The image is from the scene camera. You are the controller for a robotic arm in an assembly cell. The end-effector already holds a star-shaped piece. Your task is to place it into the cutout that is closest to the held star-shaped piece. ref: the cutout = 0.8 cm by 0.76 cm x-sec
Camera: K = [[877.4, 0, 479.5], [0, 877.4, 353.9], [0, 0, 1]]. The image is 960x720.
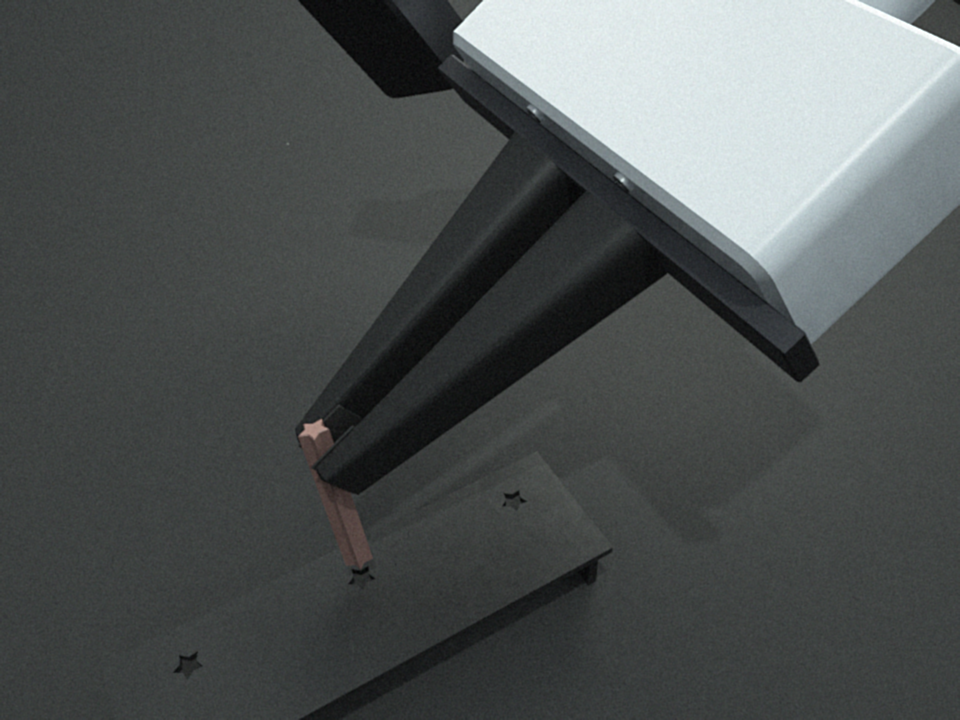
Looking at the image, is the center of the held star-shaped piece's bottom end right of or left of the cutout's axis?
Right

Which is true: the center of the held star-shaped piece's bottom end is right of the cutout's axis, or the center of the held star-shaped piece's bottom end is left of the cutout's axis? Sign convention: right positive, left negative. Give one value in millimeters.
1

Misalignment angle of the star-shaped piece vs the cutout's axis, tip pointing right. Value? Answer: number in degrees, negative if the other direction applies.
3

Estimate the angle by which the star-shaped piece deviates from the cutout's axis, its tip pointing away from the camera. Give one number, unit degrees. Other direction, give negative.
-10

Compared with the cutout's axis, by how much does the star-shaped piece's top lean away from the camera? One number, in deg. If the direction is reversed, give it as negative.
10
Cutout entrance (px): [361, 577]
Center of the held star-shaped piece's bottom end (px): [359, 559]
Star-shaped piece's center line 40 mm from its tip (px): [321, 453]
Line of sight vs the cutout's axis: 32°
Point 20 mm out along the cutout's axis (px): [350, 538]
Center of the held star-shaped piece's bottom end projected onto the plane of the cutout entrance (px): [363, 574]
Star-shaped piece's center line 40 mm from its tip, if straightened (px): [335, 471]
